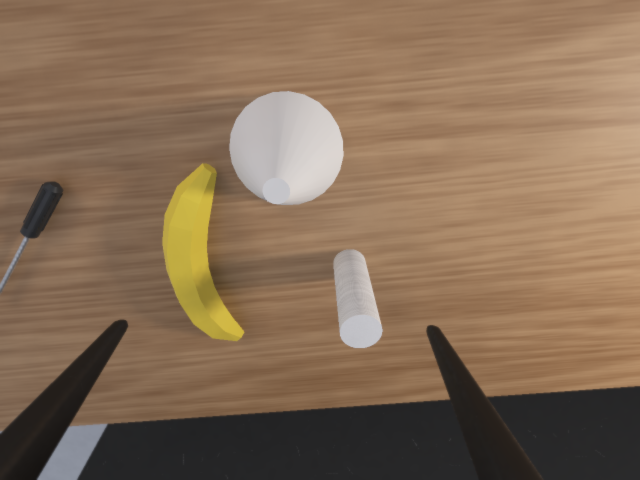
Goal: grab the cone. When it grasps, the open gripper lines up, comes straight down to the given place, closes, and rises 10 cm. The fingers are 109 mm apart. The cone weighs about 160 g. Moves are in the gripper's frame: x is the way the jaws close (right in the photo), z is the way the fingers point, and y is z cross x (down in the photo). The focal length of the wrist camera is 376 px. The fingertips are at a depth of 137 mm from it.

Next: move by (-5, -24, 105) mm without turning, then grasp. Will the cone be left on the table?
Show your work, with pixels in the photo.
Open fingertips: (191, 174) and (377, 180)
Their height above the table: 59 mm
Way in: clear.
The fingers overlap it by 27 mm from their tips.
Width at the pads: 35 mm
Once gripped, the pads press on it about 20° from head-on.
Weight: about 160 g
Center of mass: (284, 161), 1 mm horizontally from the middle of where it's gripped
The pads can hold that.
Answer: No
